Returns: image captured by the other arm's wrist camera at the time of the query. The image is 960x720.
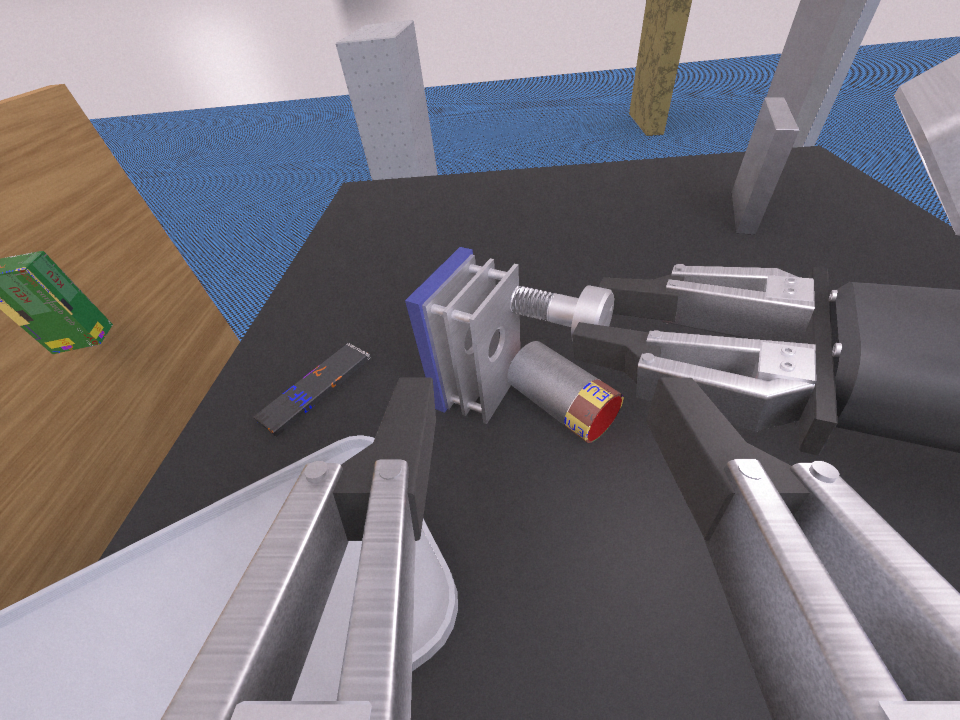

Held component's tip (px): [516, 299]
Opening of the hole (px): [497, 344]
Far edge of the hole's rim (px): [502, 344]
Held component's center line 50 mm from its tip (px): [604, 319]
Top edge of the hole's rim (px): [501, 329]
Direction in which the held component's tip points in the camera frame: [-0.85, -0.27, 0.45]
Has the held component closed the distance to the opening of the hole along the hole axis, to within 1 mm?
Yes
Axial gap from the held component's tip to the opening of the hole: 0.7 mm
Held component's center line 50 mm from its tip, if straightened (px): [604, 321]
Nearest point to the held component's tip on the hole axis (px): [498, 344]
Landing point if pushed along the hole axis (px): [515, 299]
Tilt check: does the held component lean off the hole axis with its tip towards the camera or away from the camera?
Away
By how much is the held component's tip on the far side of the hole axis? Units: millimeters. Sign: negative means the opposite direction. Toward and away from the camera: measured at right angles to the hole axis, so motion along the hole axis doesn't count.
8.1
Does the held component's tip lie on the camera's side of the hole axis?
No
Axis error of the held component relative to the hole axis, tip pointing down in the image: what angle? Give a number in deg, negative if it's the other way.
1
